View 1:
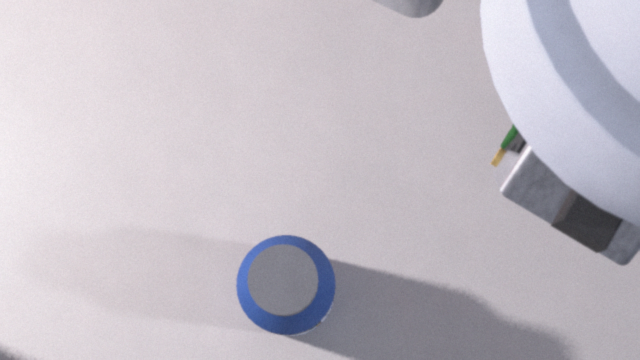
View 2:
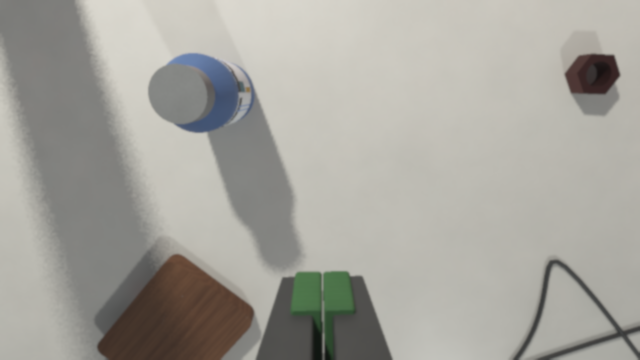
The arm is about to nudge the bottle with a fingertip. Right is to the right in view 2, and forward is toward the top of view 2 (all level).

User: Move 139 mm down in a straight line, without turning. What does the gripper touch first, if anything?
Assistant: Nothing
